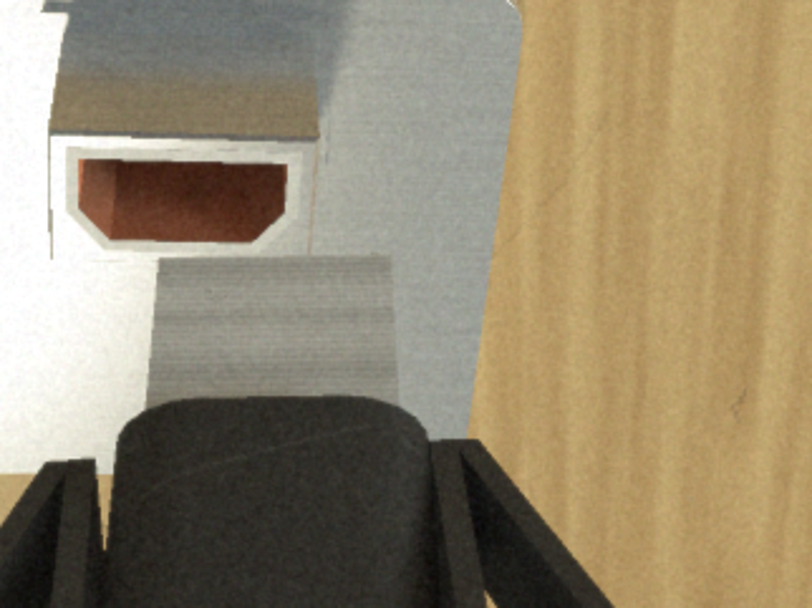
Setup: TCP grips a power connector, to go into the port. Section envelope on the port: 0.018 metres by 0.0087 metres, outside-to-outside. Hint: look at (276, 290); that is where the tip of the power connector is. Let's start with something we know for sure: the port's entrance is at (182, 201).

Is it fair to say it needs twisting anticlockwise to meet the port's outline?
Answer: No
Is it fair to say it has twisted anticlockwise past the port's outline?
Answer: Yes
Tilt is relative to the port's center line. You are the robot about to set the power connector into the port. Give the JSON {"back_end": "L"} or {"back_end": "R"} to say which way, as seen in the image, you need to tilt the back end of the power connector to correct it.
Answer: {"back_end": "R"}
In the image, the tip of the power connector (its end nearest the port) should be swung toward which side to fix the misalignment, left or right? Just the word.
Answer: left
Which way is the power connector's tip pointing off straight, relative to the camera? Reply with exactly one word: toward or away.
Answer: toward
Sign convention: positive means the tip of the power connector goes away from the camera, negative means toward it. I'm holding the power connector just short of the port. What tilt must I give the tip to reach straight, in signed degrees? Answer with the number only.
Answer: 8
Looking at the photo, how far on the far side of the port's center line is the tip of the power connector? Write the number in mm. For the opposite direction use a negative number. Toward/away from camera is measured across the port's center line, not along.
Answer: -6.0
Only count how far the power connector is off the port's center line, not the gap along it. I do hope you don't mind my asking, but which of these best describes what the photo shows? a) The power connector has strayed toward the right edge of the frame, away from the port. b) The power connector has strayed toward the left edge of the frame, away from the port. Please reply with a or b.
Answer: a
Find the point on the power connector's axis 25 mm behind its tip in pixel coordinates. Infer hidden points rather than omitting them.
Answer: (271, 575)
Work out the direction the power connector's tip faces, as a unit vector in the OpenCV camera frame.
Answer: [-0.03, -0.62, 0.78]
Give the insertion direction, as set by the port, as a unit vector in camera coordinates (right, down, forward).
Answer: [-0.07, -0.50, 0.86]
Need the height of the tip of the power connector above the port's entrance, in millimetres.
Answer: 19.4 mm
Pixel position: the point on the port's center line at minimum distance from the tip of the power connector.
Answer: (175, 351)
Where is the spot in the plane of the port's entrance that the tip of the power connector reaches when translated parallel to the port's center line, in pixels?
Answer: (272, 145)
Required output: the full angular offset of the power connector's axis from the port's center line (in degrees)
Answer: 8°
